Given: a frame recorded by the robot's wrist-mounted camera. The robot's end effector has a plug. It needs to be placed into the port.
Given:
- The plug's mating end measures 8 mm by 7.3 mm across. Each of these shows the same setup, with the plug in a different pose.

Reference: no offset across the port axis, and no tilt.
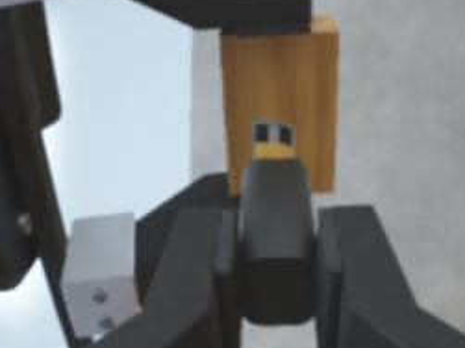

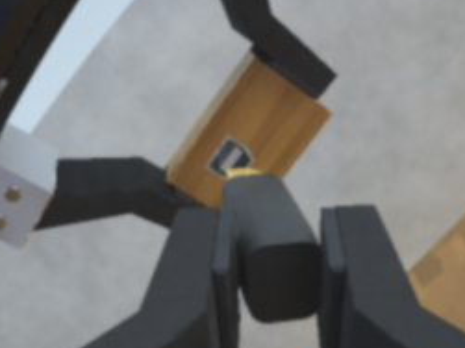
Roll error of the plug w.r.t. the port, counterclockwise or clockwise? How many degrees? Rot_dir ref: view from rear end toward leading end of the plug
Counterclockwise, 39°
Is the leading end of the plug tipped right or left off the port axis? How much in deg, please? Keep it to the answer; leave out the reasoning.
Left, 2°
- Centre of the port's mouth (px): (231, 161)
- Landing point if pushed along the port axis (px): (235, 154)
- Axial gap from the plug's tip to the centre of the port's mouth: 24.0 mm

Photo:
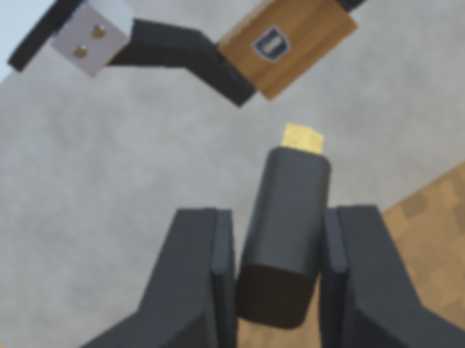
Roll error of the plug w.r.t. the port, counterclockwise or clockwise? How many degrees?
Counterclockwise, 38°
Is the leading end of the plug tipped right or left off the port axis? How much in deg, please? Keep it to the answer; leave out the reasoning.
Right, 11°
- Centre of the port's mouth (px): (272, 45)
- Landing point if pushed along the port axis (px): (278, 54)
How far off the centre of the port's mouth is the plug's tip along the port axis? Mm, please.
Can't tell exactly from nearly end-on: probably 67 to 86 mm. A side view would settle it.

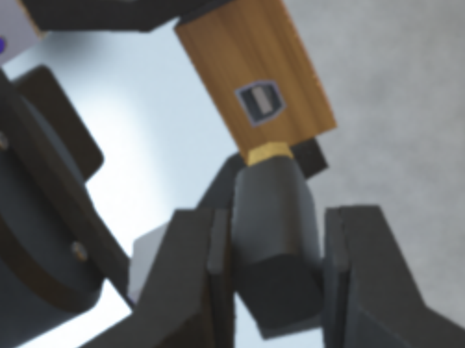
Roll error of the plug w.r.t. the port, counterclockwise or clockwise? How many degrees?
0°
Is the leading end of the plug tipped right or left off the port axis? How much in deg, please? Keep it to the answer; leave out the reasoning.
0°
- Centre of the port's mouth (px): (262, 101)
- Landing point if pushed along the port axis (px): (272, 122)
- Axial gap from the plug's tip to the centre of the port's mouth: 20.1 mm

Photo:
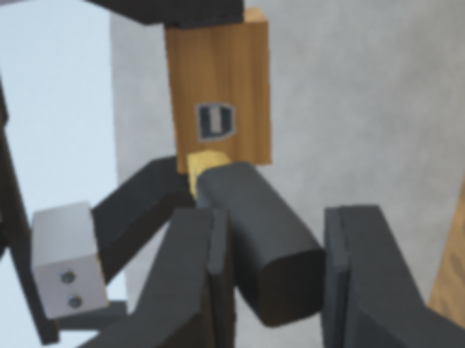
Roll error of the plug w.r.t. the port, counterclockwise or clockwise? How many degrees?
0°
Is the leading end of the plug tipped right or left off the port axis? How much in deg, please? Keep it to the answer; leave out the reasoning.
Left, 13°
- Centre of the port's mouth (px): (216, 121)
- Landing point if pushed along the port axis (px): (199, 118)
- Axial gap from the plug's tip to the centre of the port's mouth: 26.9 mm

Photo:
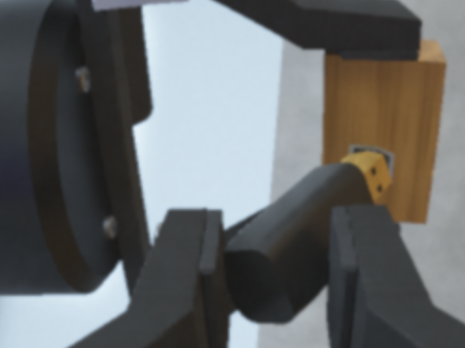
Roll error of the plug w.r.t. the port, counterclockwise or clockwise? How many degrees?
Counterclockwise, 24°
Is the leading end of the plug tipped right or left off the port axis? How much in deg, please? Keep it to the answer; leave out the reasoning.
Right, 24°
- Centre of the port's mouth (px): (370, 167)
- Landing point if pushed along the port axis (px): (371, 152)
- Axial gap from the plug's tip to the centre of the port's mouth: 7.8 mm
